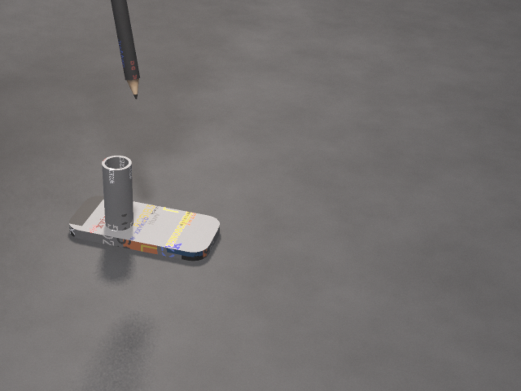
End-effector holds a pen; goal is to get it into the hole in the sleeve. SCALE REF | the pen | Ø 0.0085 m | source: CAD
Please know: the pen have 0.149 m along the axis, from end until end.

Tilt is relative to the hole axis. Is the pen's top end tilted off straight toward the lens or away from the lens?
Away from the lens, 16 degrees.
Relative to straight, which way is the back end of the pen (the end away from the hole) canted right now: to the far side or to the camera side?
Far side
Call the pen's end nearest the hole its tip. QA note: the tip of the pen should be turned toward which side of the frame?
Left
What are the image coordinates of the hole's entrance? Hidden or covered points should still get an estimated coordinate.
[116, 162]
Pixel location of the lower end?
[136, 99]
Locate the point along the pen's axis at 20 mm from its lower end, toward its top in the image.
[130, 63]
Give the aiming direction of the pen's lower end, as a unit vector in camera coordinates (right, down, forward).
[0.13, 0.94, 0.30]
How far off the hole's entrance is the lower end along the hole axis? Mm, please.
40.6 mm
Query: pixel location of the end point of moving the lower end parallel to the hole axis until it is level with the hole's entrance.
[138, 161]
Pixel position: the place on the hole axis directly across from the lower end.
[113, 100]
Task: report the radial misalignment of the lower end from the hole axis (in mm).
12.5
